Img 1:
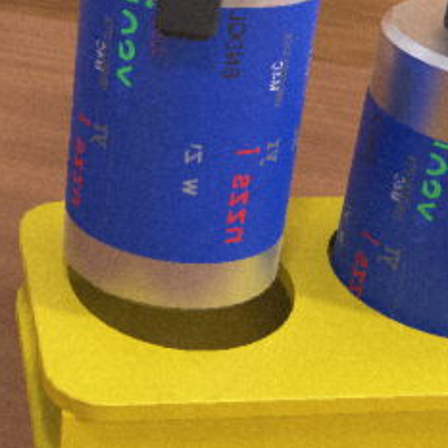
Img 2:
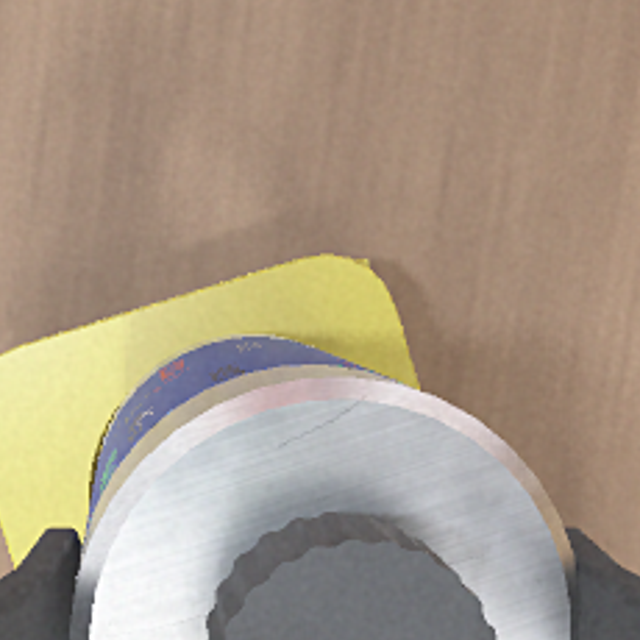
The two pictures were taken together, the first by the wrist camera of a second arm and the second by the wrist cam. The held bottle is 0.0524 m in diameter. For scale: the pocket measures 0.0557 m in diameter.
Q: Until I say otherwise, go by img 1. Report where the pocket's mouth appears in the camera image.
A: [179, 276]
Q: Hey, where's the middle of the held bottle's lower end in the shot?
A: [167, 258]
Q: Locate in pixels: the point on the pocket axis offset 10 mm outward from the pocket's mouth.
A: [184, 243]
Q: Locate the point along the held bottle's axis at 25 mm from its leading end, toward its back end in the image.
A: [177, 166]
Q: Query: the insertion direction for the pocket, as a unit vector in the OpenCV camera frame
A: [-0.03, 0.89, 0.46]
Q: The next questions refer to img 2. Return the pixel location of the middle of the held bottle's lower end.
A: [247, 481]
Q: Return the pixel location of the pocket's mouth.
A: [243, 496]
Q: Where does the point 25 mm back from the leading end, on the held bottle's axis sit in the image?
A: [263, 510]
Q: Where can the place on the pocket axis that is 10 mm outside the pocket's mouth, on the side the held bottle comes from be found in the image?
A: [242, 508]
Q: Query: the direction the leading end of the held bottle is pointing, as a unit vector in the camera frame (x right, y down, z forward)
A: [-0.11, -0.10, 0.99]
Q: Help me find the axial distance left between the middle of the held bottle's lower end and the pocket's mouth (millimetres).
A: 4.2
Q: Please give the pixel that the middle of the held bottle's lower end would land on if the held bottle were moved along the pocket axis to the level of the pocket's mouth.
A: [247, 477]
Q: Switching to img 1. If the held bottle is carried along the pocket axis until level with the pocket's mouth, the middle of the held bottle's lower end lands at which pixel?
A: [165, 272]
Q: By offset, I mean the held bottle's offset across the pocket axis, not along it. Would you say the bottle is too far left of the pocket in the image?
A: Yes
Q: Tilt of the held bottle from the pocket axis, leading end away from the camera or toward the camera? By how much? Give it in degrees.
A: 6° toward
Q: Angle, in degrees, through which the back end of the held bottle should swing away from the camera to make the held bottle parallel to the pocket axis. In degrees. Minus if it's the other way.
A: -6
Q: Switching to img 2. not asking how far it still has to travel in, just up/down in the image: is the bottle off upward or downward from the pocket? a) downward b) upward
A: b
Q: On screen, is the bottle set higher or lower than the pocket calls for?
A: higher
